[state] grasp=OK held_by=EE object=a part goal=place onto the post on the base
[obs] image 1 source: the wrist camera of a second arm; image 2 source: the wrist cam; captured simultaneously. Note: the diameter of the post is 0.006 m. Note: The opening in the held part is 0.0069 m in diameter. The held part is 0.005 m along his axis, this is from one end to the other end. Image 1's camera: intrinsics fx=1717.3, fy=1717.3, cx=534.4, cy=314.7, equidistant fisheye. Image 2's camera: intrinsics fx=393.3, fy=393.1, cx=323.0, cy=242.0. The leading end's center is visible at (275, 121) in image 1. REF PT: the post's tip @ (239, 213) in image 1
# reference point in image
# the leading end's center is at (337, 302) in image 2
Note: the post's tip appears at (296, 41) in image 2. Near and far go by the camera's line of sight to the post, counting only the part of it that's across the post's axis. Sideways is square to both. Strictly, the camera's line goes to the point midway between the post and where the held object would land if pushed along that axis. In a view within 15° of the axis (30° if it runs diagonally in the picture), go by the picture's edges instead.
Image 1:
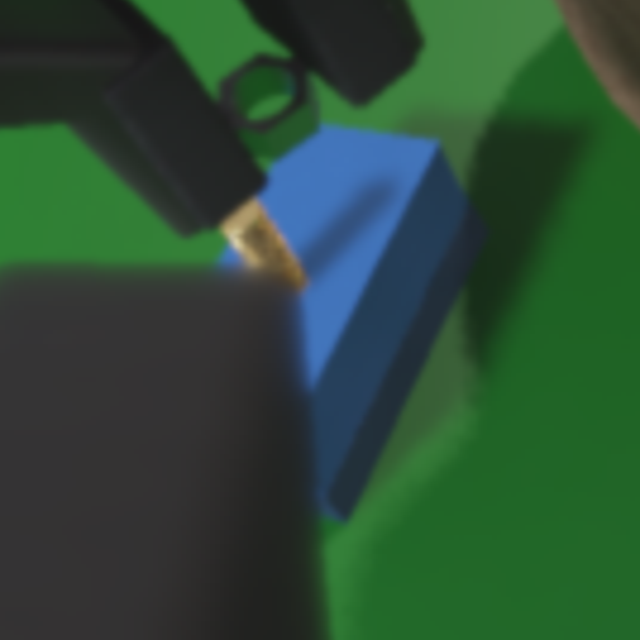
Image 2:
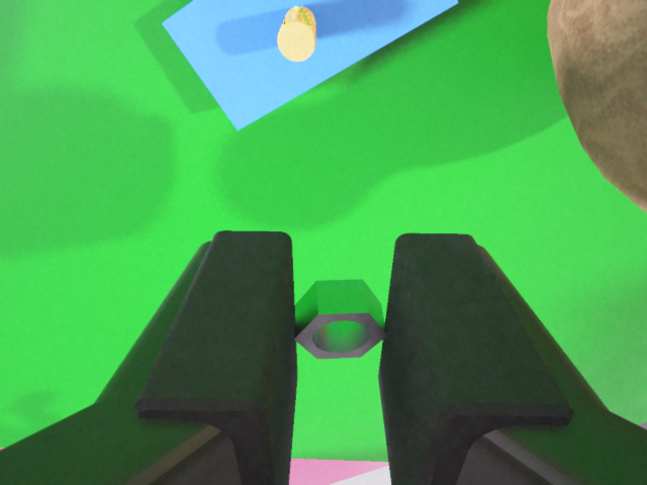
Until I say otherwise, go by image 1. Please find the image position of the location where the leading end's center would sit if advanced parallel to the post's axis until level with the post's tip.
(376, 290)

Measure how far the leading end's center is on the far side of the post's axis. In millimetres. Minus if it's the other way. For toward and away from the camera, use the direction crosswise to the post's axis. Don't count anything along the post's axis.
-23

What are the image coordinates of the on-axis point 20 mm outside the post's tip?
(173, 112)

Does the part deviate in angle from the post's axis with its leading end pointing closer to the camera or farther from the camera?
Farther

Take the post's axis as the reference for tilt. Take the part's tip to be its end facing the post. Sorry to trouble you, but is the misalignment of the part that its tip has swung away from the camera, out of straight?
Yes

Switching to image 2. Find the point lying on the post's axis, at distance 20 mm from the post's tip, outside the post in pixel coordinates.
(289, 77)

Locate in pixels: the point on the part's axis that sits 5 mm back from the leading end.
(341, 336)

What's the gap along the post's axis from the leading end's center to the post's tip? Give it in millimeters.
31 mm

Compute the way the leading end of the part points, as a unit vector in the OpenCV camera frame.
[-0.06, -0.70, 0.71]

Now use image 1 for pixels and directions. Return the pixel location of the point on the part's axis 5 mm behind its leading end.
(262, 92)

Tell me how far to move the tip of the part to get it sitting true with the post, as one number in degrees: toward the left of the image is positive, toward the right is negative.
-4°

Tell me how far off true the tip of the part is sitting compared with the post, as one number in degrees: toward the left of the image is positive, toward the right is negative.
4°

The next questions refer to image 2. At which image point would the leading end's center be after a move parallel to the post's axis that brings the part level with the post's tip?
(330, 183)

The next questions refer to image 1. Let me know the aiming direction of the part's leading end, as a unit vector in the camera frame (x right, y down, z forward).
[0.16, 0.51, 0.85]

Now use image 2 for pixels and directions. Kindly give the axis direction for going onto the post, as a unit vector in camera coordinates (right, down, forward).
[-0.02, -0.60, 0.80]

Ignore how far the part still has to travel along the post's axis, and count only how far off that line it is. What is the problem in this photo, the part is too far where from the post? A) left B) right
B

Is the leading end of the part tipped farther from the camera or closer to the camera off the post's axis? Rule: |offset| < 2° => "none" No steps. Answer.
Closer
